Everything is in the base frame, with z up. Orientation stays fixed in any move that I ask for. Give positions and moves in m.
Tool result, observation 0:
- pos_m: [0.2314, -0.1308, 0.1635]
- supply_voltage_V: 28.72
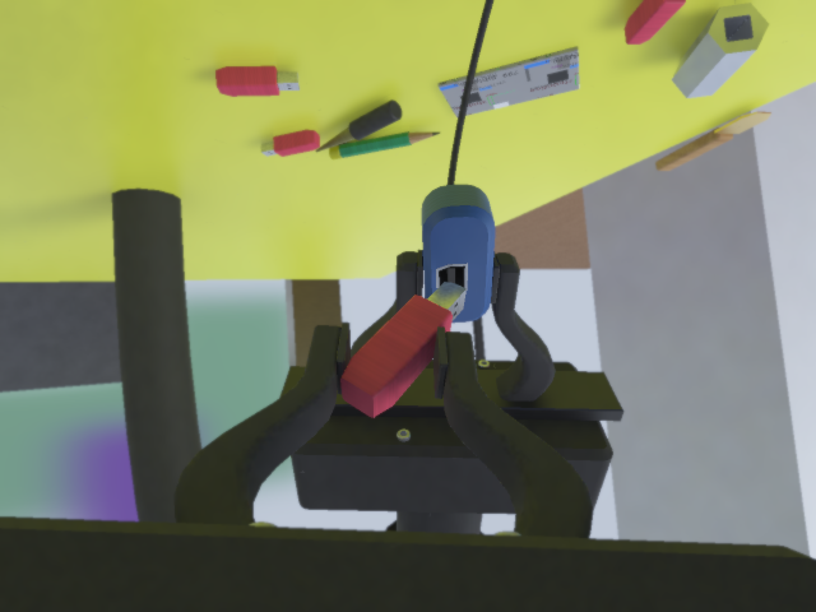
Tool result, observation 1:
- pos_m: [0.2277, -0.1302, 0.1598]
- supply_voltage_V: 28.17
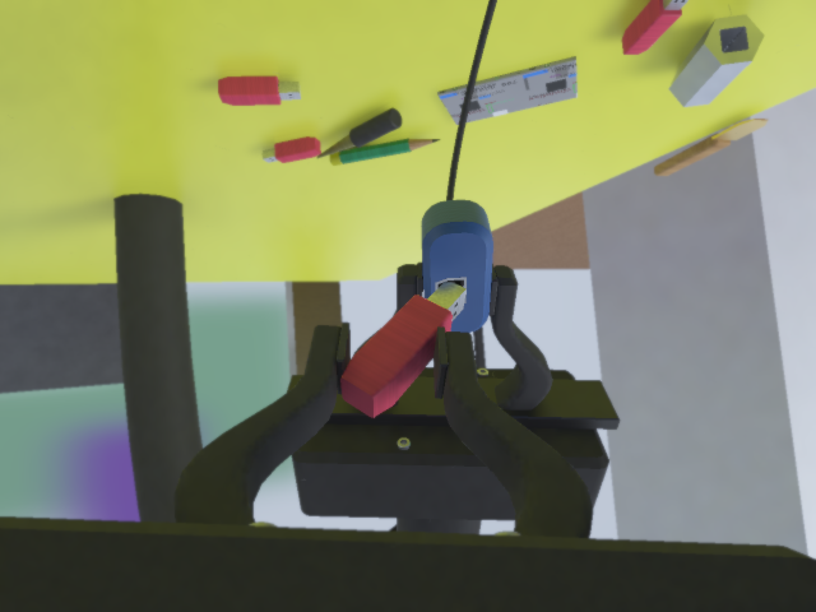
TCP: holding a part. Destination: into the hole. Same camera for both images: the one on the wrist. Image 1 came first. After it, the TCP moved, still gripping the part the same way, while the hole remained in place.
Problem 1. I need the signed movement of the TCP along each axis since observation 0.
[-0.0037, 0.0006, -0.0037]
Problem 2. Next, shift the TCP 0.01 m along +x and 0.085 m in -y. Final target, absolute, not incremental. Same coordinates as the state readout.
[0.2377, -0.2152, 0.1598]
